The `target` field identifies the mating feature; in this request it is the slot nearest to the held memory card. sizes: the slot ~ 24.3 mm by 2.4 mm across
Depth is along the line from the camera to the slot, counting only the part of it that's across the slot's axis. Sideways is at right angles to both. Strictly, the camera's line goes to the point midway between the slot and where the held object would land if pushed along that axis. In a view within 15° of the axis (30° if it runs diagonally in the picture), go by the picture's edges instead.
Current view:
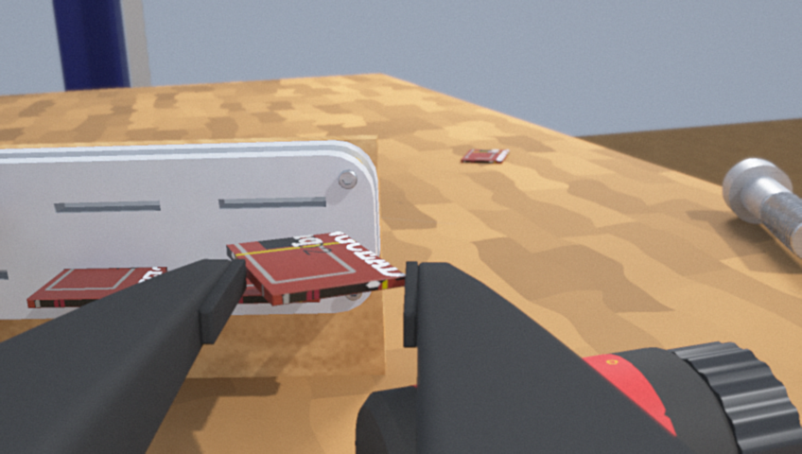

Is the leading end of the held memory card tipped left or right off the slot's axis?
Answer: left
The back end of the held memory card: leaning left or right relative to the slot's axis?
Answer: right
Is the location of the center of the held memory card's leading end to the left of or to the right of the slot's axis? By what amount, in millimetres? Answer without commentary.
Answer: right, 6.7 mm
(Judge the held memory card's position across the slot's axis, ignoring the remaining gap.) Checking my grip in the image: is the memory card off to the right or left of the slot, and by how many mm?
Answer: Right, 6.7 mm
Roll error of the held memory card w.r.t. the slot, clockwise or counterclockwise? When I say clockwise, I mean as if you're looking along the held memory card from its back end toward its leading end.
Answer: clockwise
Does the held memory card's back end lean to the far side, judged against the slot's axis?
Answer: no
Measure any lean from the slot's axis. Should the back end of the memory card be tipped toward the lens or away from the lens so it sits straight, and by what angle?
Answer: Away from the lens, 15.5°
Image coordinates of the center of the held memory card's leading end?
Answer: (285,242)
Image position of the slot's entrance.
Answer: (272,203)
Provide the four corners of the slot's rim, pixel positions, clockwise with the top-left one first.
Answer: (218,199), (325,196), (326,207), (219,209)
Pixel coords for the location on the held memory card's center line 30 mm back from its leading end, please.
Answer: (337,287)
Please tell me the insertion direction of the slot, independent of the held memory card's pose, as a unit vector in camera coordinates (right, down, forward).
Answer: [0.03, -0.28, 0.96]
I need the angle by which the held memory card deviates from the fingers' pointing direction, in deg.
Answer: 26.2°
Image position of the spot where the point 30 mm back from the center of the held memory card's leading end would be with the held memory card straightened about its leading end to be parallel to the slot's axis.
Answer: (256,295)
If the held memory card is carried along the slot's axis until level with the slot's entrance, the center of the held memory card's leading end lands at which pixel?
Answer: (299,216)
